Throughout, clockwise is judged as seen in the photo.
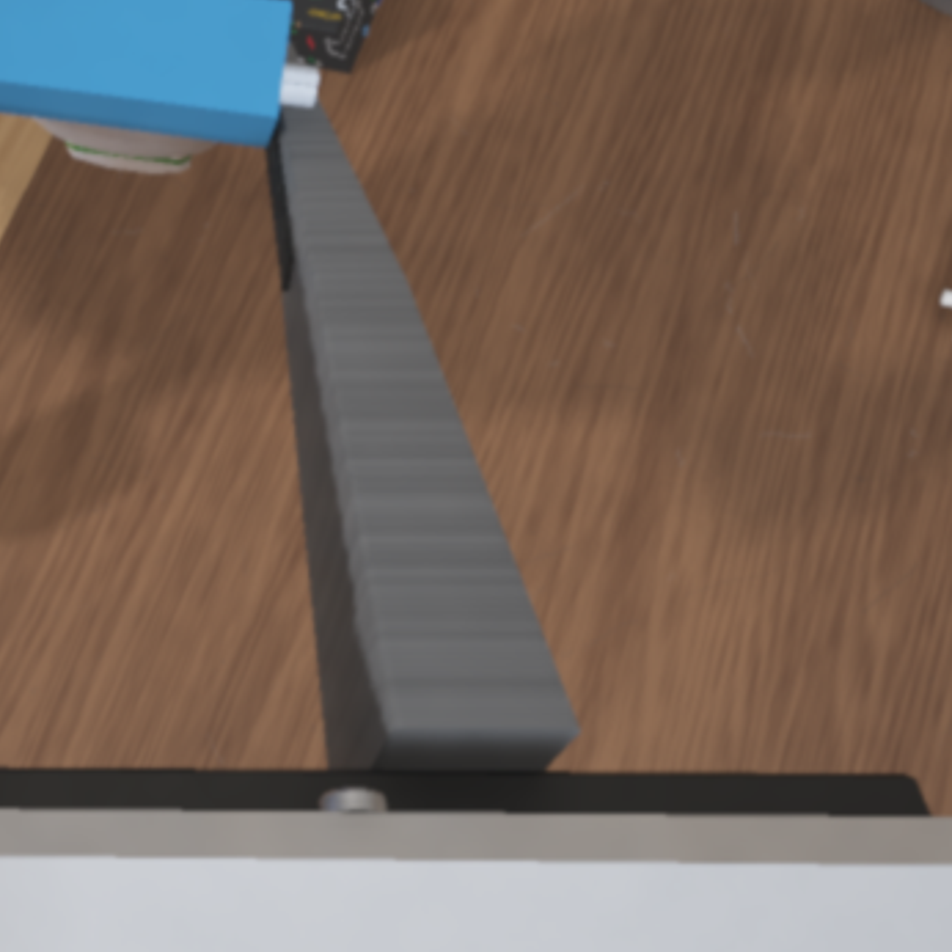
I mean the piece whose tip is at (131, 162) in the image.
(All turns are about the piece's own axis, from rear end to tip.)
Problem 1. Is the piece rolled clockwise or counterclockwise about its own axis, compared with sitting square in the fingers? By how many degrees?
Clockwise, 9 deg
